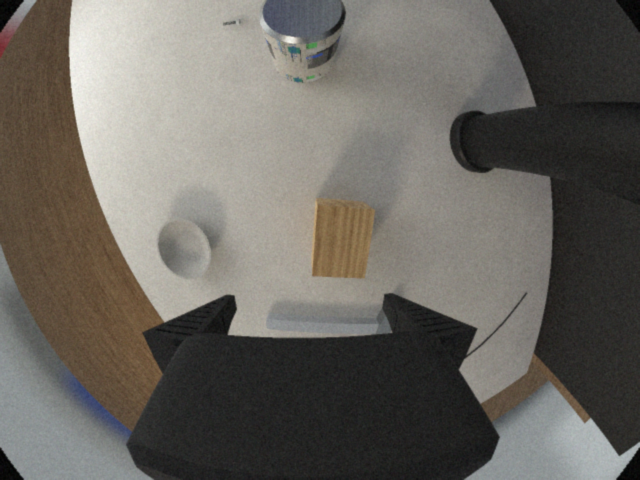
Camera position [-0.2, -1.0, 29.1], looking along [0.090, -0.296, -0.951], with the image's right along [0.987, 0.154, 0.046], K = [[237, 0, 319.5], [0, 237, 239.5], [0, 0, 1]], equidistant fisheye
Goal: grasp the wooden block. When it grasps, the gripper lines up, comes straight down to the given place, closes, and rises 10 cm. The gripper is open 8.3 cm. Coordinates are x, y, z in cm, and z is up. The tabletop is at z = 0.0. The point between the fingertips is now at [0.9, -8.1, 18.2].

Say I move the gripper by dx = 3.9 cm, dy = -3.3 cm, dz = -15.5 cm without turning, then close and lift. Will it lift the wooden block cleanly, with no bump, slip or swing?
Yes.
